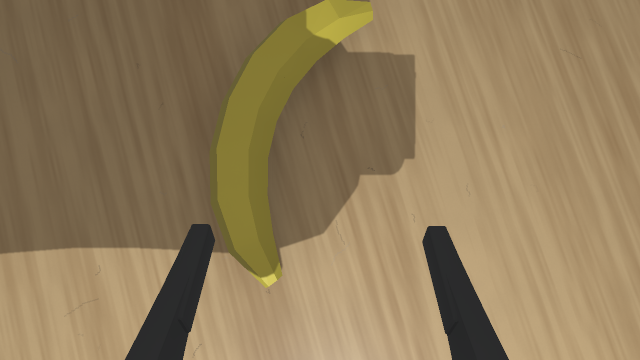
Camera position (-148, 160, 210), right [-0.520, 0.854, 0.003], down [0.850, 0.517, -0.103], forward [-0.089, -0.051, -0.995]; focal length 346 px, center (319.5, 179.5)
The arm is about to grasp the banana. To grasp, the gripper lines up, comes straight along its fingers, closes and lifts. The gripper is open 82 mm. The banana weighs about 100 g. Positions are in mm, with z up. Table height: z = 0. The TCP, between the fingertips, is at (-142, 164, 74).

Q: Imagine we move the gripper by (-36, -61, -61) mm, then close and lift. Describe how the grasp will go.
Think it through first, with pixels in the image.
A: Open fingertips: (190, 118) and (331, 119)
Their height above the table: 13 mm
Way in: clear.
The fingers overlap it by 30 mm from their tips.
Width at the pads: 36 mm
Once gripped, the pads press on it about 20° from head-on.
Weight: about 100 g
Center of mass: (267, 118)
The pads can hold that.
Answer: It's held firmly, and lifts cleanly.

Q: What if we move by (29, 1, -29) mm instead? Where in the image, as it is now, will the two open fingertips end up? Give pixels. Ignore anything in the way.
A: (199, 283) and (375, 284)

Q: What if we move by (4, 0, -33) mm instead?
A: (229, 236) and (399, 237)

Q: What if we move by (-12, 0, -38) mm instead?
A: (249, 208) and (412, 209)

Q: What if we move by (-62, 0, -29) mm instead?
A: (301, 119) and (469, 120)

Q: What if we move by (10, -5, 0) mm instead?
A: (189, 247) and (401, 248)

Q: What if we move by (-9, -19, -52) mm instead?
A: (222, 194) and (373, 196)

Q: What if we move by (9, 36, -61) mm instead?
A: (292, 274) and (439, 275)

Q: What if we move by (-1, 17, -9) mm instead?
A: (256, 252) and (454, 253)
